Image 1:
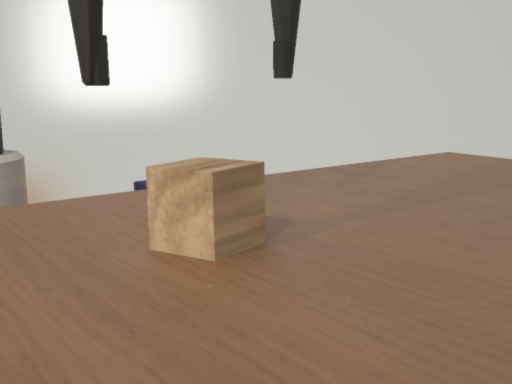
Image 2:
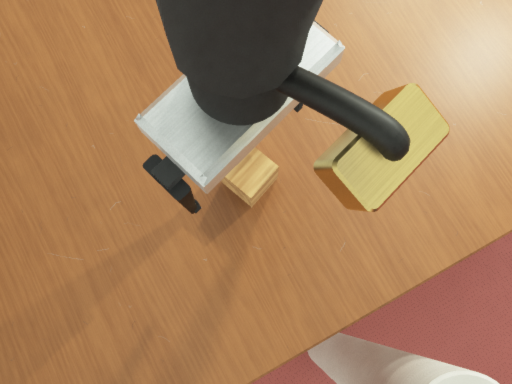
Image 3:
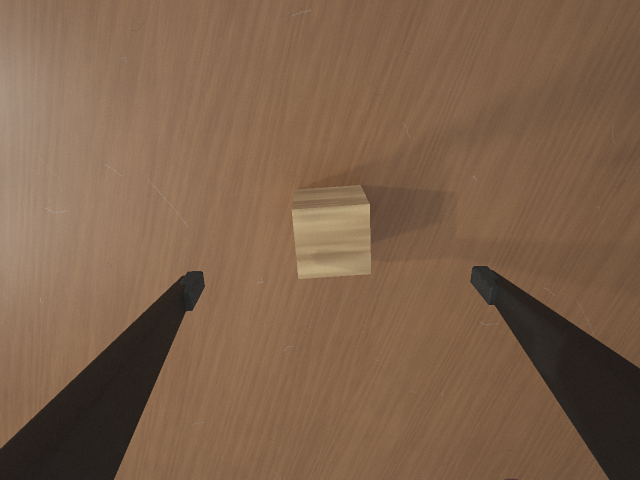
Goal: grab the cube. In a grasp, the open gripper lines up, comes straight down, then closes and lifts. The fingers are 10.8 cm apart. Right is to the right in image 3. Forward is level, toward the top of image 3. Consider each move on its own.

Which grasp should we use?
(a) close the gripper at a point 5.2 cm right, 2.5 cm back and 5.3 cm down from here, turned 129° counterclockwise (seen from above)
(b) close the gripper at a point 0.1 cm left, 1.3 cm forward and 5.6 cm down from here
(b)

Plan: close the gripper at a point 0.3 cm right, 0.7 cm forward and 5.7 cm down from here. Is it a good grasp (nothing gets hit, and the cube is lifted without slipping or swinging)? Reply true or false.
true
